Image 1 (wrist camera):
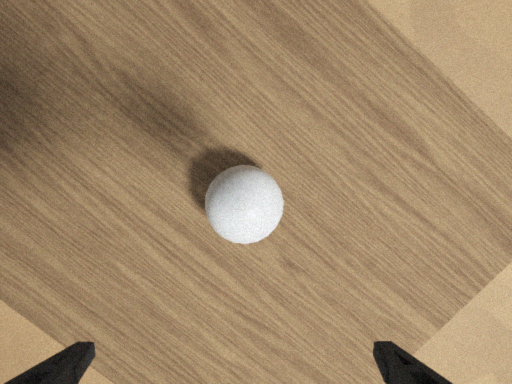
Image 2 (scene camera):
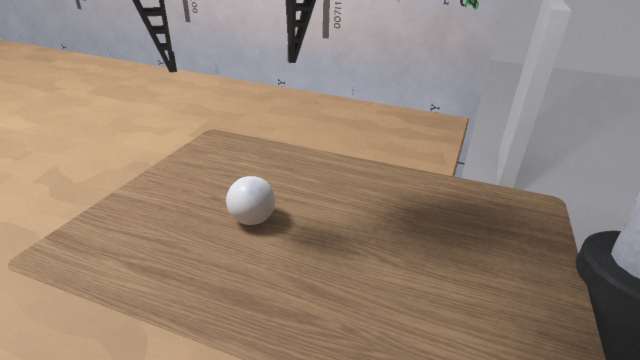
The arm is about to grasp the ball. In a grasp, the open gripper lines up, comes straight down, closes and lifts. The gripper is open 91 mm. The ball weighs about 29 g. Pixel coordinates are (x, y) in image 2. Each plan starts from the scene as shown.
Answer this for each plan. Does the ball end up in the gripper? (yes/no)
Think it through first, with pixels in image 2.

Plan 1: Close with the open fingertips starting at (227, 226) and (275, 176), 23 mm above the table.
Way in: clear.
The fingers overlap it by 23 mm from their tips.
Width at the pads: 44 mm
Once gripped, the pads press on it head-on.
Weight: about 29 g
Center of mass: (251, 200), 1 mm horizontally from the middle of where it's gripped
The pads can hold that.
Answer: yes

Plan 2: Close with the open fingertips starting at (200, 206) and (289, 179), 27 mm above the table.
Way in: clear.
The fingers overlap it by 18 mm from their tips.
Width at the pads: 42 mm
Once gripped, the pads press on it about 20° from head-on.
Weight: about 29 g
Center of mass: (251, 200), 8 mm horizontally from the middle of where it's gripped
The pads can hold that.
Answer: yes

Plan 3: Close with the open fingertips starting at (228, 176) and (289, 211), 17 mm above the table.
Way in: clear.
The fingers overlap it by 23 mm from their tips.
They only catch its edge, so the first finger pushes it aside.
Answer: no

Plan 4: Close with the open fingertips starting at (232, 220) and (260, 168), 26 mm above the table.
Way in: clear.
The fingers overlap it by 19 mm from their tips.
Width at the pads: 43 mm
Once gripped, the pads press on it about 15° from head-on.
Weight: about 29 g
Center of mass: (251, 200), 6 mm horizontally from the middle of where it's gripped
The pads can hold that.
Answer: yes

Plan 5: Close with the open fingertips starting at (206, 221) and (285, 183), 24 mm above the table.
Way in: clear.
The fingers overlap it by 22 mm from their tips.
Width at the pads: 45 mm
Once gripped, the pads press on it about 5° from head-on.
Weight: about 29 g
Center of mass: (251, 200), 1 mm horizontally from the middle of where it's gripped
The pads can hold that.
Answer: yes
